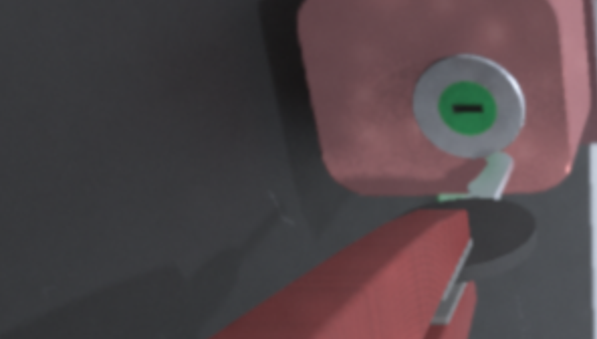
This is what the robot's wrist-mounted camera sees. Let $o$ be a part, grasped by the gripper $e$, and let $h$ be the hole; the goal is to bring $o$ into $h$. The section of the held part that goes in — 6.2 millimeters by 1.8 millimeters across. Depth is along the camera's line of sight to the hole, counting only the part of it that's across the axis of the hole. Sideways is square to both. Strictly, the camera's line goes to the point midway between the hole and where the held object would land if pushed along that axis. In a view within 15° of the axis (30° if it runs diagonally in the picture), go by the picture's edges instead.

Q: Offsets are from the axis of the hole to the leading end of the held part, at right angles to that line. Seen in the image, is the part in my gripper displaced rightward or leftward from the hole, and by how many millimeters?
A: Rightward, 10.3 mm
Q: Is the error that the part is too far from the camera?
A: Yes
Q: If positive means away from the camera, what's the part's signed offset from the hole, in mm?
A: +1.7 mm
